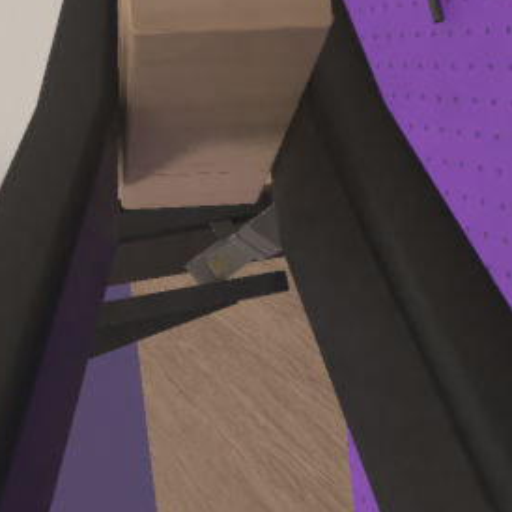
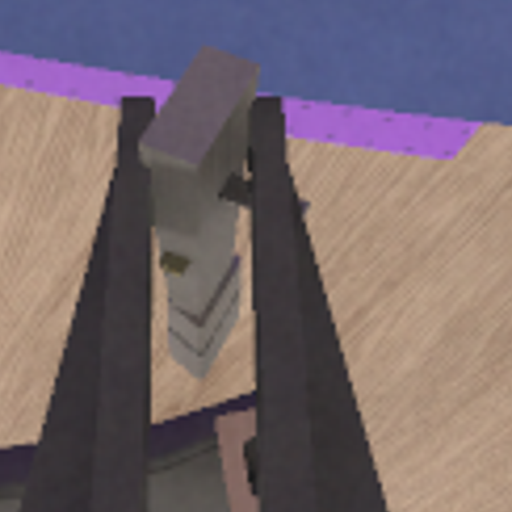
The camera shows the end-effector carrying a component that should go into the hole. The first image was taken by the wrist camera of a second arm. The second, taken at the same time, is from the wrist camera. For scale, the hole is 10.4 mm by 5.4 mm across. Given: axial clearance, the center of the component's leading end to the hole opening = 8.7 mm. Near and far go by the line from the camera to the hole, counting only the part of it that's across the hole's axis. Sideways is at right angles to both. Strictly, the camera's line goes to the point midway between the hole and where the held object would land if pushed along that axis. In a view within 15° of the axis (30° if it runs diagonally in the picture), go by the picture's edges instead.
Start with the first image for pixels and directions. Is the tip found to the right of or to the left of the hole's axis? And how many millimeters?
Right, 13.4 mm

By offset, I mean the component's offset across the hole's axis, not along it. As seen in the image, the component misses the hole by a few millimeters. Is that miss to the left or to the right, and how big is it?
To the right, 13.4 mm

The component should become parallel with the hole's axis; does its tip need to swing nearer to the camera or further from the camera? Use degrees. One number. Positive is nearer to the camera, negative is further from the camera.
-7.7

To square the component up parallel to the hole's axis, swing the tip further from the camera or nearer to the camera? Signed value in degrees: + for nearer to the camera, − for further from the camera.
-7.7

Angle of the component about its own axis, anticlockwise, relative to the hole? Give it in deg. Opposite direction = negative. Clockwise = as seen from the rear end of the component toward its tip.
-33.8

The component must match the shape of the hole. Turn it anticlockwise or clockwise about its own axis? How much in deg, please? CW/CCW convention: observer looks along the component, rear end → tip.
Anticlockwise, 33.8°

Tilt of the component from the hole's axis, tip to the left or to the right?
Right

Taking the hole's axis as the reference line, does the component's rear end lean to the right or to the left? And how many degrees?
Left, 7.2°
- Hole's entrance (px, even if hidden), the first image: (186, 163)
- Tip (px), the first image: (291, 217)
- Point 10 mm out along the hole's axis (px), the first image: (180, 192)
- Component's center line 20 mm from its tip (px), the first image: (255, 239)
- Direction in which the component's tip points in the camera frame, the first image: [0.09, -0.23, -0.97]
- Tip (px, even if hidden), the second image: (201, 340)
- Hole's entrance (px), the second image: (270, 465)
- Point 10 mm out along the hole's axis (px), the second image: (256, 424)
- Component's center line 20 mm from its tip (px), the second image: (201, 242)
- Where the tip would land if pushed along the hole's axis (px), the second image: (215, 377)
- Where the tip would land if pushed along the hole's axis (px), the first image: (304, 193)

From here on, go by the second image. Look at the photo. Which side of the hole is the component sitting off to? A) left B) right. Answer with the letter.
A
